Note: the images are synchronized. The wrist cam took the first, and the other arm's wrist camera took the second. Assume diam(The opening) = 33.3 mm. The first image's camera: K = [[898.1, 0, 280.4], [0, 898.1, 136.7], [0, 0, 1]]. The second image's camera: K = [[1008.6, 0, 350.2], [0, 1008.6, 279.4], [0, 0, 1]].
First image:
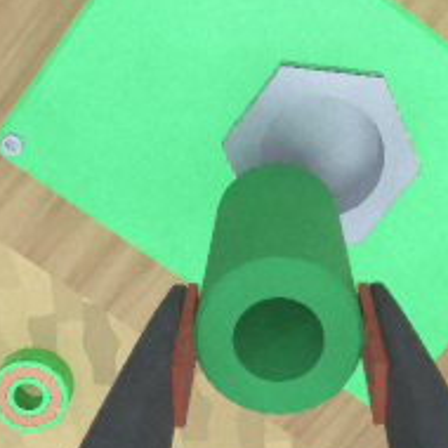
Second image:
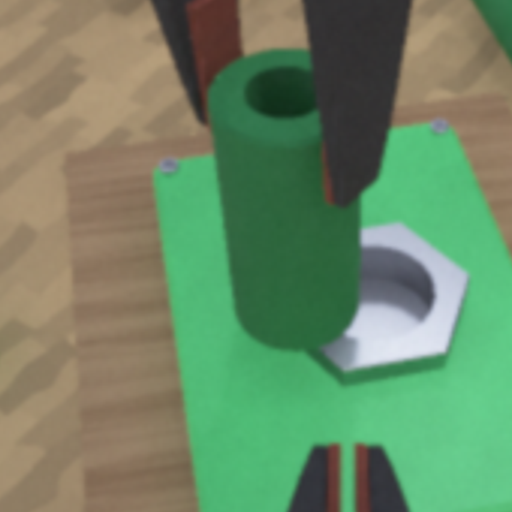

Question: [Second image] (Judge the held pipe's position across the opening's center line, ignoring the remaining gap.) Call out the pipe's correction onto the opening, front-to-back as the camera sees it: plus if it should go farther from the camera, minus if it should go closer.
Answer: +5.2 mm
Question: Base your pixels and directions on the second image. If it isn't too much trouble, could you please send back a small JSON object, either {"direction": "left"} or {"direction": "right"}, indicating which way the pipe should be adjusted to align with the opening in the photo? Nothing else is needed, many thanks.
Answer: {"direction": "right"}
